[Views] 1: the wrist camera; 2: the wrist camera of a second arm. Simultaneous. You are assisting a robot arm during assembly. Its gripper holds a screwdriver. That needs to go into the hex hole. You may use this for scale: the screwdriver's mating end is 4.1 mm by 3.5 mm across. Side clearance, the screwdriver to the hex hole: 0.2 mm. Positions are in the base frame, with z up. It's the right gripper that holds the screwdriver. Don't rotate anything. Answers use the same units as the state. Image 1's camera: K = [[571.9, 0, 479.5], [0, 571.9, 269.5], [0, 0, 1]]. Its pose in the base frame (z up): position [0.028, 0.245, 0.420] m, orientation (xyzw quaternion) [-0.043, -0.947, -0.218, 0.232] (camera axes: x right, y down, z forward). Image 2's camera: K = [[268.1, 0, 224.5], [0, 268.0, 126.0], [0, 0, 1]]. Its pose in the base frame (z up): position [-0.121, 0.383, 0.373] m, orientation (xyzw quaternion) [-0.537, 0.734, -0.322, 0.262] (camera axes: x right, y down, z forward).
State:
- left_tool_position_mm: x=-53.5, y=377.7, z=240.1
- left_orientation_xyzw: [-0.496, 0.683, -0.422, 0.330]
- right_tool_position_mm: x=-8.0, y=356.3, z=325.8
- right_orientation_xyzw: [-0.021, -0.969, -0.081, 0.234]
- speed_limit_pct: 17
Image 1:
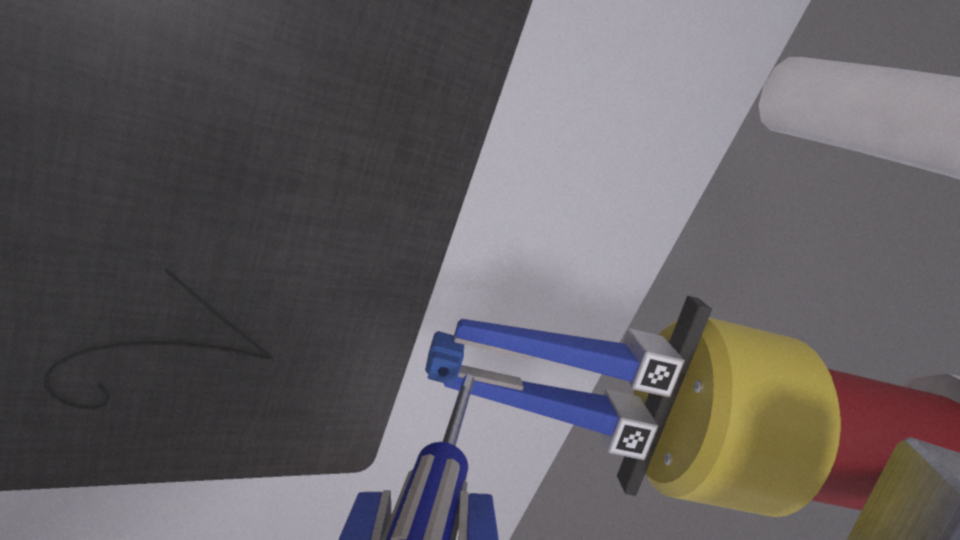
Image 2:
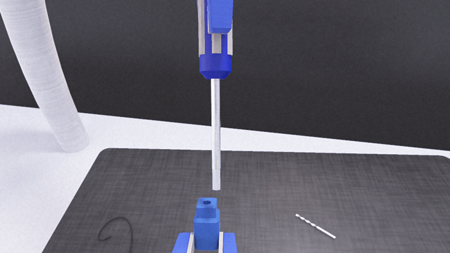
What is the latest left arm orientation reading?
[-0.496, 0.683, -0.422, 0.330]
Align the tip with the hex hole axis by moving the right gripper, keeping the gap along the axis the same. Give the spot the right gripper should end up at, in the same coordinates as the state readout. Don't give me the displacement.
x=1.0, y=359.3, z=321.7
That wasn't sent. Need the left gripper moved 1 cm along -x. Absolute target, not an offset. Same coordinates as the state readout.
x=-63.5, y=377.7, z=240.1
